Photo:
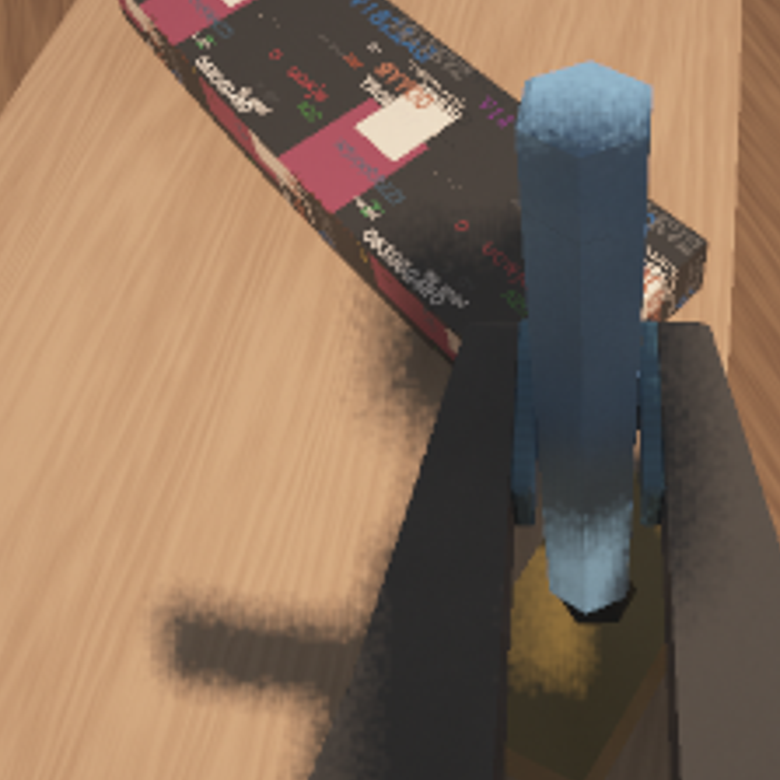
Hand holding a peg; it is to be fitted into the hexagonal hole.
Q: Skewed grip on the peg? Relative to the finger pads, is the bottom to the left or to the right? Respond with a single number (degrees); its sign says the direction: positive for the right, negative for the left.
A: 0

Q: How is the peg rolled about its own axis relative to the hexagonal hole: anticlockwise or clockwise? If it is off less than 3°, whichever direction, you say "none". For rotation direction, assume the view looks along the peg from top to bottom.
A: Anticlockwise

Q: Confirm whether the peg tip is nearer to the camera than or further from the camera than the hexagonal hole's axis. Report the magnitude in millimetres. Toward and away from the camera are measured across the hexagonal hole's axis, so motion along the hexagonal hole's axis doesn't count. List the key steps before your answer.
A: Bottom at [589, 577], hexagonal hole at [596, 591]
Gap along the axis ≈ 26.6 mm
Pushed straight in, it lands at [590, 627]
Its miss has a component of 36.2 px nearer to the camera
Scale that way ≈ 6.24 px/mm
Offset = 36.2 / 6.24 = 5.8 mm
Answer: Nearer, 5.8 mm

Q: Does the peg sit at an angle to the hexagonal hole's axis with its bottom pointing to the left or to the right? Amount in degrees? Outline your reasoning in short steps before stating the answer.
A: Bottom at [589, 577]
50 mm back along its center line: [587, 340]
If it were straight, that would be at [588, 407]
The difference has a component of 1.2 px to the left
At about 11.82 px/mm, that's 1.2 / 11.82 = 0.1 mm
Its top leans asin(0.1 / 50) = 0° that way
Answer: 0°

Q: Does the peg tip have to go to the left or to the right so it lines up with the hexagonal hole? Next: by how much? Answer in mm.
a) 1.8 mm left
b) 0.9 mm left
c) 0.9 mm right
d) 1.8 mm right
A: c

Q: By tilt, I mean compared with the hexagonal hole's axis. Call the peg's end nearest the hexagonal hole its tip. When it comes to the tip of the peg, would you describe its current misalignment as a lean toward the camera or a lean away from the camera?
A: Toward
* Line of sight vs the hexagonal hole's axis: 16°
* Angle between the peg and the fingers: 92°
